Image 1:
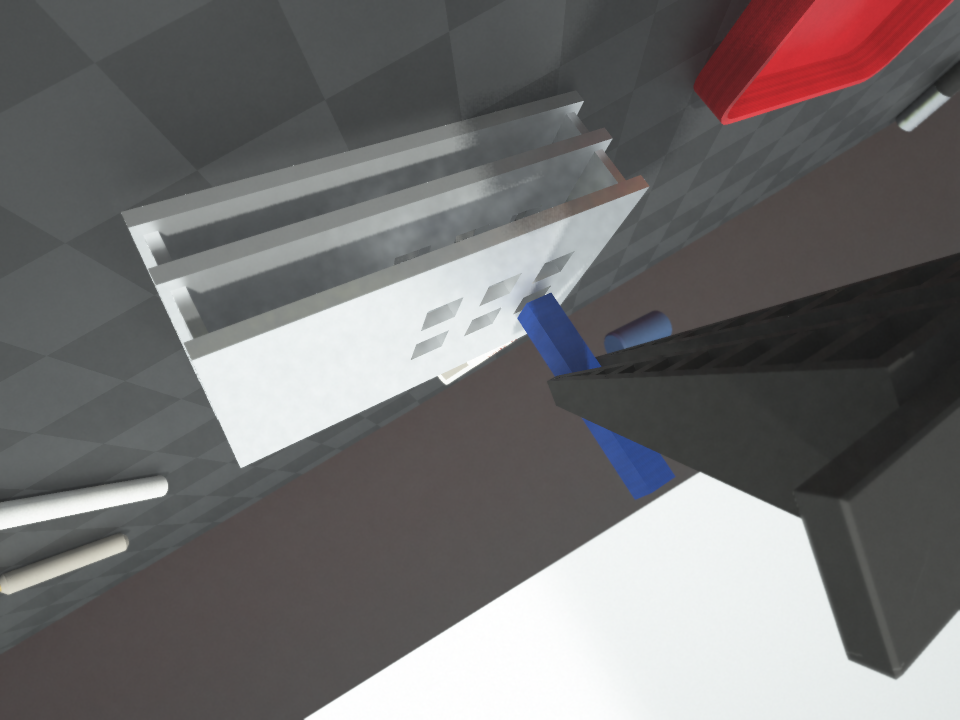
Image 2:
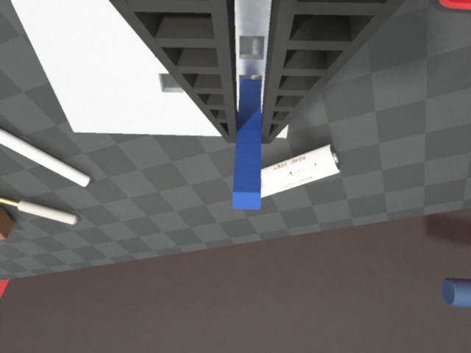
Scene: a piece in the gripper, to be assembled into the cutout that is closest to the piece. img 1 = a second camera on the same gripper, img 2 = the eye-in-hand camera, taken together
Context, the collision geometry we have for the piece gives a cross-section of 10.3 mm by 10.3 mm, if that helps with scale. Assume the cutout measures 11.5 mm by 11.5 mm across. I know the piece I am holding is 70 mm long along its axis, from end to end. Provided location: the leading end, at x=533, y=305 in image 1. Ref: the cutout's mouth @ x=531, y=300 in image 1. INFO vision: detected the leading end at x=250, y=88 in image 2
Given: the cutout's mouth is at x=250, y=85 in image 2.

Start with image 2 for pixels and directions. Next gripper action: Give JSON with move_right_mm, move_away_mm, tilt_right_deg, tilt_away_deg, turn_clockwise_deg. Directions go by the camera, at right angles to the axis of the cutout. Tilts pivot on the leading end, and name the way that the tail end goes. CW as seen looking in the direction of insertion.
{"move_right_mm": 0.0, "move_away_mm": -0.5, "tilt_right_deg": 0, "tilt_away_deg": 0, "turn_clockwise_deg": 0}
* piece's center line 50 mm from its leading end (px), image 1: x=618, y=433
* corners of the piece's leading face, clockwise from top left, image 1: x=526, y=303, x=551, y=292, x=540, y=307, x=517, y=318
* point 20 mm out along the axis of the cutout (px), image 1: x=564, y=349
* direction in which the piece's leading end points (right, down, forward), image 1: [-0.51, -0.83, 0.23]
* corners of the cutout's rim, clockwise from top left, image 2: x=238, y=74, x=262, y=75, x=261, y=94, x=238, y=94
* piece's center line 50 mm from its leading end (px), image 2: x=247, y=161
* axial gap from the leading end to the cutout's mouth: 1.8 mm
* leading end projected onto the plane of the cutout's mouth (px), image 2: x=250, y=85
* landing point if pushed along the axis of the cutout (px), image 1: x=531, y=301
